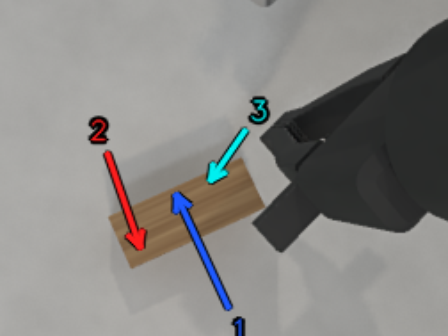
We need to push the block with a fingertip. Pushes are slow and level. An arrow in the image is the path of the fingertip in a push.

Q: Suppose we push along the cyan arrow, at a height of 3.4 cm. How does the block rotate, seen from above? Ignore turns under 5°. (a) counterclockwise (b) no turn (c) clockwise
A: c
